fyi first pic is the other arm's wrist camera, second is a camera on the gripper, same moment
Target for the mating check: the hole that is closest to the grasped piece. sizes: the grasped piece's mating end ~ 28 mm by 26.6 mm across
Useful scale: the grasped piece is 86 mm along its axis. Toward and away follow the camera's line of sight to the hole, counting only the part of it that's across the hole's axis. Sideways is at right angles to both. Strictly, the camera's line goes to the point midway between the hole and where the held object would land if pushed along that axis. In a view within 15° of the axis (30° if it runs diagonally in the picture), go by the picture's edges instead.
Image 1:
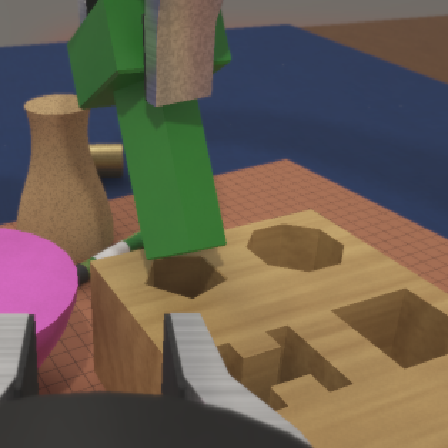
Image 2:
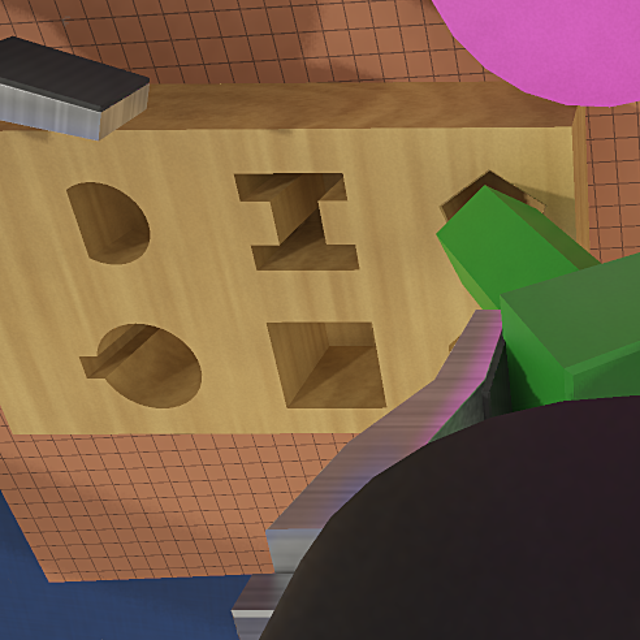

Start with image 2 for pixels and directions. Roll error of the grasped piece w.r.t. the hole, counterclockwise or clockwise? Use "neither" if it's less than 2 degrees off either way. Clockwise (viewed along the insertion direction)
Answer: neither
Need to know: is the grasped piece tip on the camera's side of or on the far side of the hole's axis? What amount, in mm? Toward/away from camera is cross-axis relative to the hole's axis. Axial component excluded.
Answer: 0 mm
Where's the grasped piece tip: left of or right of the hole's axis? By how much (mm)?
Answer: 0 mm
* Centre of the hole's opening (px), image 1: (183, 274)
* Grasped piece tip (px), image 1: (184, 253)
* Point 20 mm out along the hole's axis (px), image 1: (185, 224)
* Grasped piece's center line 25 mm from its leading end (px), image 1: (170, 183)
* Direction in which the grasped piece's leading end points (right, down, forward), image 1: [0.19, 0.98, -0.05]
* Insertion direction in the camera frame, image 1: [0.03, 0.88, 0.47]
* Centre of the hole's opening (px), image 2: (494, 222)
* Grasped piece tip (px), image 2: (488, 235)
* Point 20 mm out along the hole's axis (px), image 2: (480, 254)
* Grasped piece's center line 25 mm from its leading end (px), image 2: (528, 276)
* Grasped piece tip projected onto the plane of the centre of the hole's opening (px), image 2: (494, 222)
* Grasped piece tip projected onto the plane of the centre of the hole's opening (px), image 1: (184, 274)
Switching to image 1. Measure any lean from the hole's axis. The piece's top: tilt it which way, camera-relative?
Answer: Toward the camera.
